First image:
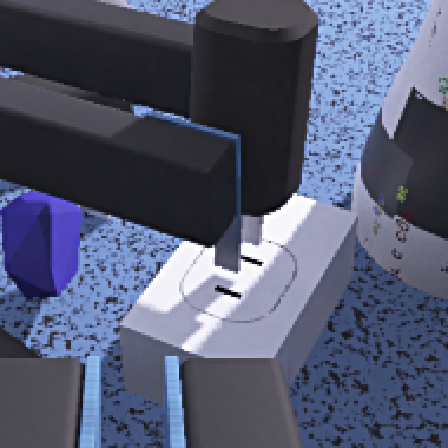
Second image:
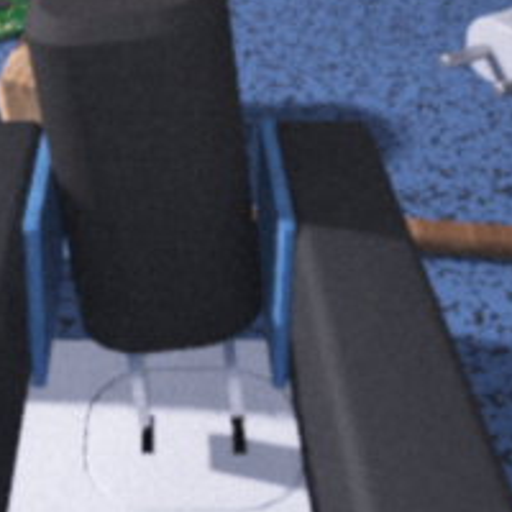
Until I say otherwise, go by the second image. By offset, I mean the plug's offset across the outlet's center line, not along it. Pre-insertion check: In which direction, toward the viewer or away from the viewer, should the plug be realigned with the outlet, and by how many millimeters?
Away from the viewer, 1 mm
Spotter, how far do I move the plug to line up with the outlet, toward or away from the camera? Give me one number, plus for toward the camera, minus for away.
-1 mm
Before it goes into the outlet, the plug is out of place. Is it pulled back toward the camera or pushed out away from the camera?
Pulled back
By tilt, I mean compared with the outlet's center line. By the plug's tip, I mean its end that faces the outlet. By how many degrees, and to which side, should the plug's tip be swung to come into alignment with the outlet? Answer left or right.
8 degrees, left
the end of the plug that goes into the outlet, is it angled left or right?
right
